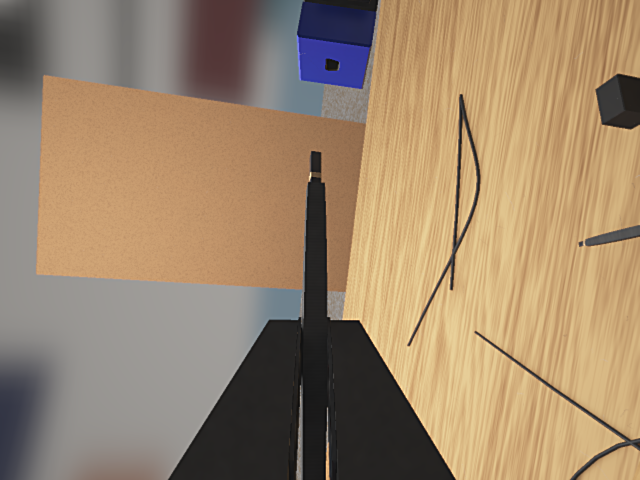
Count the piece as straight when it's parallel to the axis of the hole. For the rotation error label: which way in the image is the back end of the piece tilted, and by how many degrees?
Right, 8°
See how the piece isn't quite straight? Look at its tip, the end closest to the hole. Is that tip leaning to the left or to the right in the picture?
Left
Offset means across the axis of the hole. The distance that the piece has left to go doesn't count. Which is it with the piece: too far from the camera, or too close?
Too close to the camera, 1.5 mm.
